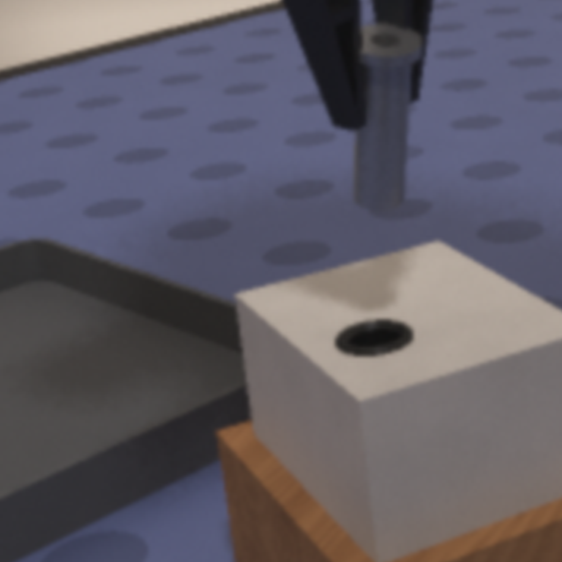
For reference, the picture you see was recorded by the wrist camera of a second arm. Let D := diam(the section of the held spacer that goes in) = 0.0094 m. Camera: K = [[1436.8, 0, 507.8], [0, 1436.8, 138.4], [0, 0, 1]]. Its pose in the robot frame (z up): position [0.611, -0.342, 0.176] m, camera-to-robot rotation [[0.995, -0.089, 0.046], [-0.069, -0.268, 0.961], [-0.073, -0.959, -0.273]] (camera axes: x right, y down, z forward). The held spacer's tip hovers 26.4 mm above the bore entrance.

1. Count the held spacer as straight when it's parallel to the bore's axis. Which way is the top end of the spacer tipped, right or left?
It's tipped right.

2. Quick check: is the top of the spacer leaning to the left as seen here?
No.

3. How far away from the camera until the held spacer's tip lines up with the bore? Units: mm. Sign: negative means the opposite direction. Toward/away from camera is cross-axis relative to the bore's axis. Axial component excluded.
0

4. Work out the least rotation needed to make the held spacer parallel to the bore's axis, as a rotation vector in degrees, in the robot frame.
[-14, -8, 0]

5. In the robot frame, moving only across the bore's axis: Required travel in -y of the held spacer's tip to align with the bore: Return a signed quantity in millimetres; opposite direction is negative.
1

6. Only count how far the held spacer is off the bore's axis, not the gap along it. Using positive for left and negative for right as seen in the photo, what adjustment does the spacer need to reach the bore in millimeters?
+3 mm

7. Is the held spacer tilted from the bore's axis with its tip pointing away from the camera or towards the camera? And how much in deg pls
15 deg away

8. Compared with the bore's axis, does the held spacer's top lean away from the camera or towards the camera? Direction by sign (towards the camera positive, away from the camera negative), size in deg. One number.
15

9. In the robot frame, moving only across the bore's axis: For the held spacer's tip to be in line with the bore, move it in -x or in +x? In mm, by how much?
3 mm -x

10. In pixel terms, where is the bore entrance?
[374, 334]

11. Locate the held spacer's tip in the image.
[378, 197]

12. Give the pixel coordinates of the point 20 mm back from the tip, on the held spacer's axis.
[382, 100]

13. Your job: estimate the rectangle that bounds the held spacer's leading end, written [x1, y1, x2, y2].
[352, 183, 404, 211]

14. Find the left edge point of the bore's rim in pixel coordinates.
[348, 337]

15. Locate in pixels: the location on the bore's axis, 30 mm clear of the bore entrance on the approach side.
[357, 181]

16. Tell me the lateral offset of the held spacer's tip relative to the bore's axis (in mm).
4
